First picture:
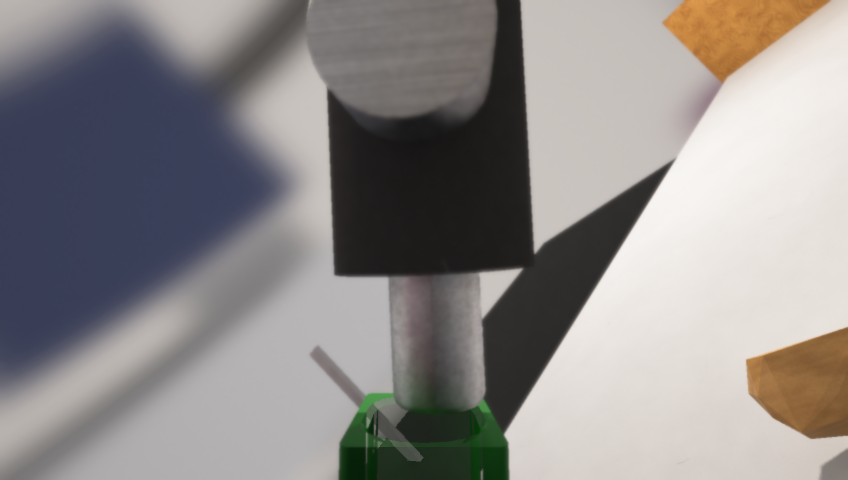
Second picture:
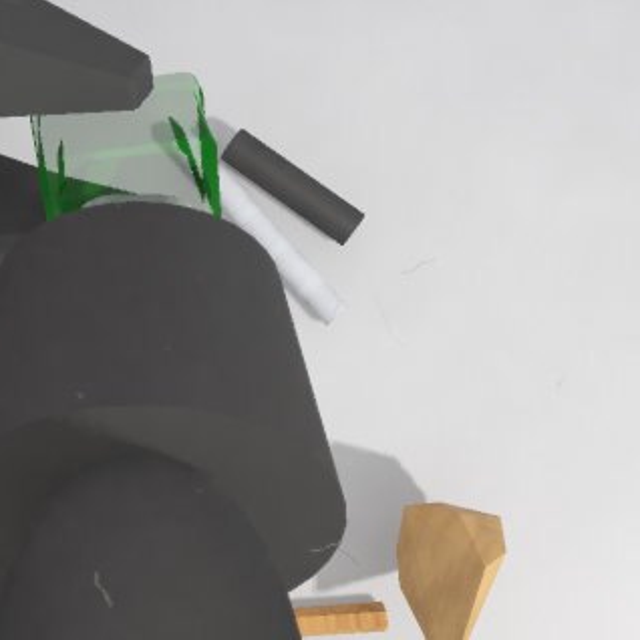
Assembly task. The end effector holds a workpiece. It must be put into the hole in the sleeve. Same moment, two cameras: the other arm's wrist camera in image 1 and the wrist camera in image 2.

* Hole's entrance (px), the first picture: (424, 414)
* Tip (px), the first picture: (441, 389)
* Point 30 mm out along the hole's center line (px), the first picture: (424, 237)
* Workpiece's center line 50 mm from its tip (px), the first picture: (427, 98)
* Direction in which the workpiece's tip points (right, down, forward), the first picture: [0.05, 1.00, -0.03]
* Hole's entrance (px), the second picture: (133, 204)
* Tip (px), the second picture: (136, 229)
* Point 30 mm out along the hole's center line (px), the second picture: (153, 303)
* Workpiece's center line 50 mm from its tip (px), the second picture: (139, 425)
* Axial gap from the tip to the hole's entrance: 4.0 mm
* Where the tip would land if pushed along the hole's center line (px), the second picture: (134, 218)
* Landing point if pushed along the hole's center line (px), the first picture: (441, 414)

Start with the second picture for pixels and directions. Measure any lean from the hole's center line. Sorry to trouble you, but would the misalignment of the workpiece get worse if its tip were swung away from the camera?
Yes

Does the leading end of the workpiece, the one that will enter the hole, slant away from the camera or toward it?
away

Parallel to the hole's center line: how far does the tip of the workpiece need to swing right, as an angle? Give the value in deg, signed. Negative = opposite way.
-5

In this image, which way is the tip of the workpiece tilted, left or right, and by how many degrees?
Right, 5 degrees

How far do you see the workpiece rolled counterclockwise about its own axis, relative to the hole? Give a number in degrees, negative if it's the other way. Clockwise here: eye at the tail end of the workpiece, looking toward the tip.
-6

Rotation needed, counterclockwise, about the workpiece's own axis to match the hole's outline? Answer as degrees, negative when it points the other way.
+6

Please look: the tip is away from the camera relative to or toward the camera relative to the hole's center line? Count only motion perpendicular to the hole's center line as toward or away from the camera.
Away

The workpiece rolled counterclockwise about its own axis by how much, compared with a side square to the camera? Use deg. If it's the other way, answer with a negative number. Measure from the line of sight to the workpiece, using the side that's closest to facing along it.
-1

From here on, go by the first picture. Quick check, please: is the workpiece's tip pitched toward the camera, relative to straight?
No

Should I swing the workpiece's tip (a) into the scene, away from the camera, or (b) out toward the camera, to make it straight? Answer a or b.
b
